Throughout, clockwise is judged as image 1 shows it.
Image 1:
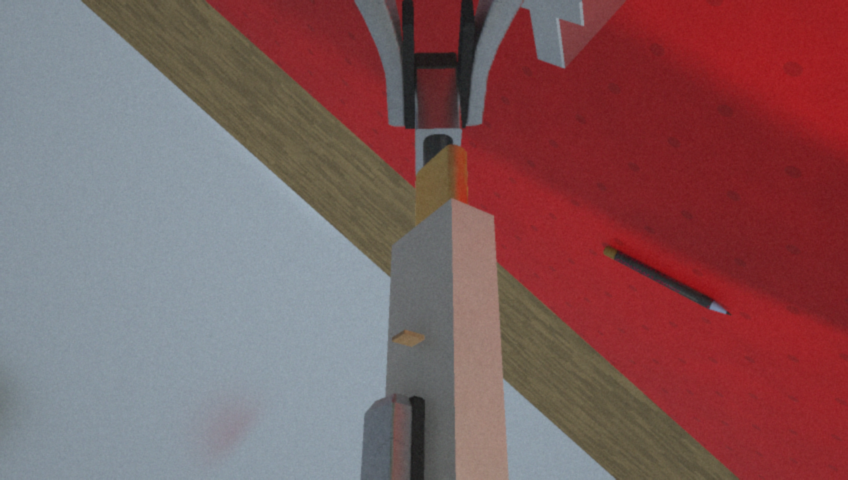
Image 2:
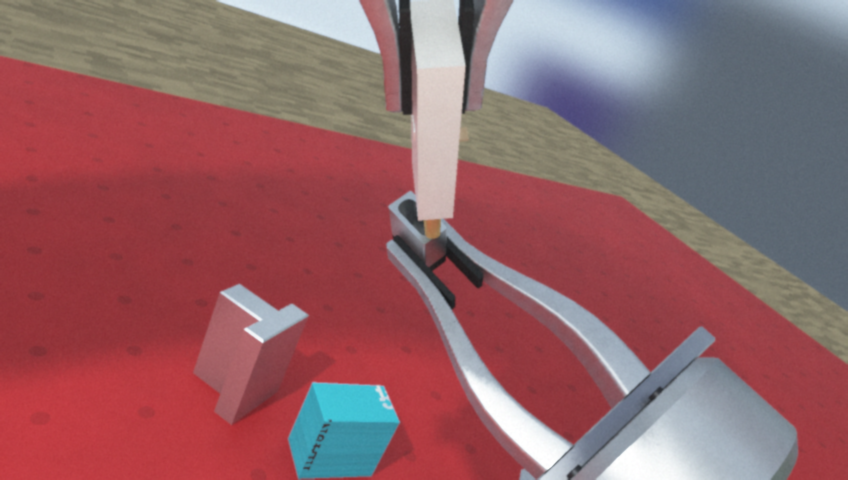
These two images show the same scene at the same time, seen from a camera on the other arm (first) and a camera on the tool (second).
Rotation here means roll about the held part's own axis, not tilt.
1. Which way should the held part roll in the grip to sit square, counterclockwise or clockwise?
clockwise
